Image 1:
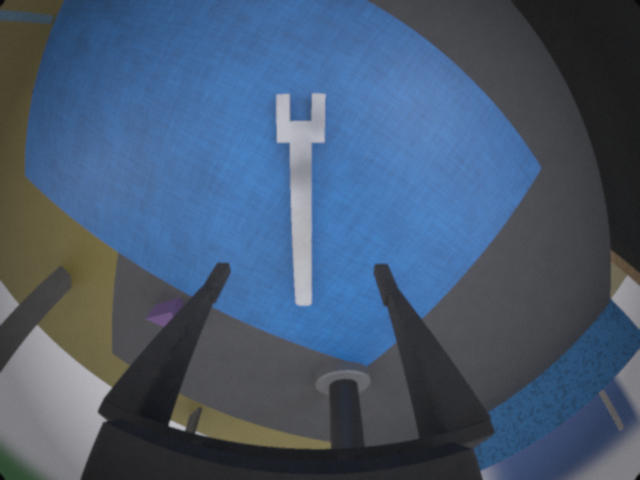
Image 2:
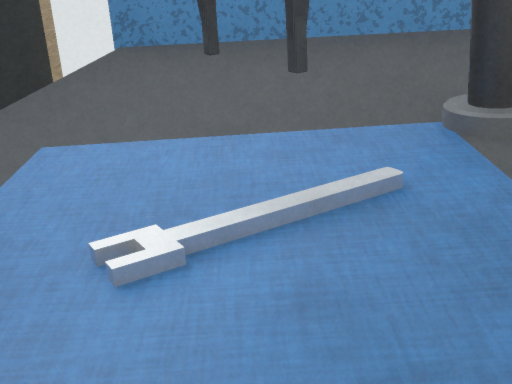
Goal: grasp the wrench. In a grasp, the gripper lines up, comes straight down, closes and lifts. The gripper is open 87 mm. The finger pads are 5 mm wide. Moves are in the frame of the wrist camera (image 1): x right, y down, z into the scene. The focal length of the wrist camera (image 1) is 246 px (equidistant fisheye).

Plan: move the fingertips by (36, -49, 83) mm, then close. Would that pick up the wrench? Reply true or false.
false

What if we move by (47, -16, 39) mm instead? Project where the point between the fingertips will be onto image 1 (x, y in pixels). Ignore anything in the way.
(367, 241)

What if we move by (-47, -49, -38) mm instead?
(200, 173)

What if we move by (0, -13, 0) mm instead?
(300, 246)

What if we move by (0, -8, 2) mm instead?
(300, 255)

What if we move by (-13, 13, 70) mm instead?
(291, 273)

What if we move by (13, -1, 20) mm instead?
(322, 264)

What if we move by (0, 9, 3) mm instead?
(301, 283)

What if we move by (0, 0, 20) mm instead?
(303, 265)
